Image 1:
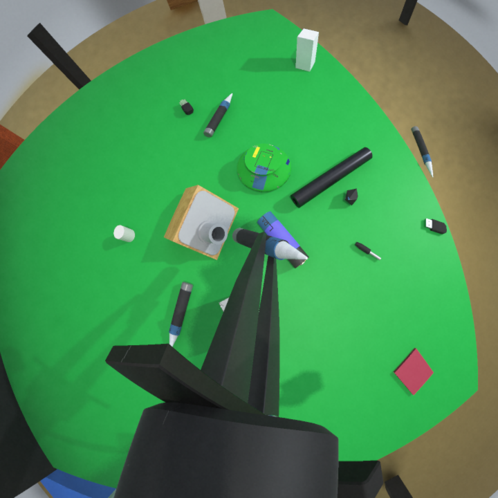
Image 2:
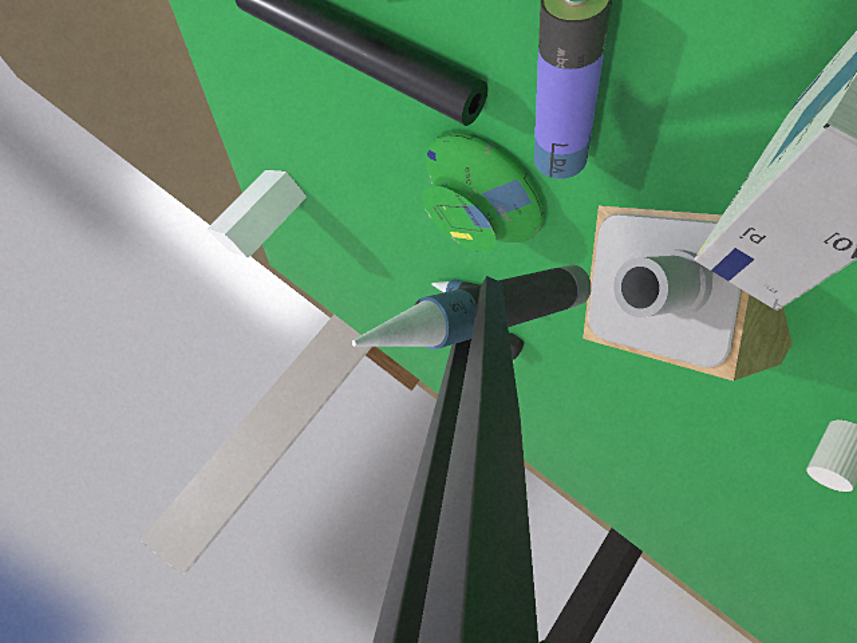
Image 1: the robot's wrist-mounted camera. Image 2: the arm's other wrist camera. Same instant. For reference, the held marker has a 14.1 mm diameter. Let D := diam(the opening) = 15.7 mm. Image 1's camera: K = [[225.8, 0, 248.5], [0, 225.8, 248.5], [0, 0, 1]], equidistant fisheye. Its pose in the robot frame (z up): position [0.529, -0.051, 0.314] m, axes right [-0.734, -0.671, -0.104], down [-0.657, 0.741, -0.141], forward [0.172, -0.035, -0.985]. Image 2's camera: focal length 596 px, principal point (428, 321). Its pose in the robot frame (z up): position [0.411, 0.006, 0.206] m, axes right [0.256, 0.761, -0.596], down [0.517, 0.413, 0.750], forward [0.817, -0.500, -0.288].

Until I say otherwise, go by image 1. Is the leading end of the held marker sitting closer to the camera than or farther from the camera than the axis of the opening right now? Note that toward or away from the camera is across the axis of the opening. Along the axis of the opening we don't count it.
Farther
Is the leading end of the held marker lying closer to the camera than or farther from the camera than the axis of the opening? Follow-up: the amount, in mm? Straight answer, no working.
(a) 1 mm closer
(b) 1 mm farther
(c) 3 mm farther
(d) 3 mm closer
c
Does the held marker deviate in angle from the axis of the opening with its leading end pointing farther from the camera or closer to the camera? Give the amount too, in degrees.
5° farther
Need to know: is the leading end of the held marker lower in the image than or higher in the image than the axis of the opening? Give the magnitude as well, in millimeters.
3 mm higher
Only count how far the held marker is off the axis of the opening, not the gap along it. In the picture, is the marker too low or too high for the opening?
It's too high in the picture.
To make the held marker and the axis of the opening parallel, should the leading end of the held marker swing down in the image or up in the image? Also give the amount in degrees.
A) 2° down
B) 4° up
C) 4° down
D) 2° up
C
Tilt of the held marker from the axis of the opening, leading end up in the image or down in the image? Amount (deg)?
4° up
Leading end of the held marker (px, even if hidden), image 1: (238, 235)
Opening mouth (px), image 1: (218, 234)
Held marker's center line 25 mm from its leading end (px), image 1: (251, 239)
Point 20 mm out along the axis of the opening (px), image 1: (227, 236)
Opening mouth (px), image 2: (639, 287)
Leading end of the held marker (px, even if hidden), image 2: (574, 285)
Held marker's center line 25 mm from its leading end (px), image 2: (528, 297)
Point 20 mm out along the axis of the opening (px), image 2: (607, 291)
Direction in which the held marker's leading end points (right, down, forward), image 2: [0.73, -0.19, 0.66]
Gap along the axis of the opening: 34 mm
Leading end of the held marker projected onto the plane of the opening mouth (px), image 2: (632, 279)
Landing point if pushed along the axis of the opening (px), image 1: (221, 232)
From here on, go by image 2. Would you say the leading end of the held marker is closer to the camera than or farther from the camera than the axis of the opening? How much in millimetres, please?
3 mm farther
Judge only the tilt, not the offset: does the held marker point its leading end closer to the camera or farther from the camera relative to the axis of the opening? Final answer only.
Farther
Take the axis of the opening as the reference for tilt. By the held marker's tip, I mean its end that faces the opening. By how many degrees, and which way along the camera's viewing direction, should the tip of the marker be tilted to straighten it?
4° toward the camera
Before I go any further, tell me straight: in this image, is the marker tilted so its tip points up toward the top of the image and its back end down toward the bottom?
Yes
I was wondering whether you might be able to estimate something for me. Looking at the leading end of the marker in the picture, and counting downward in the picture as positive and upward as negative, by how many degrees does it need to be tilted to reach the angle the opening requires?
+5°
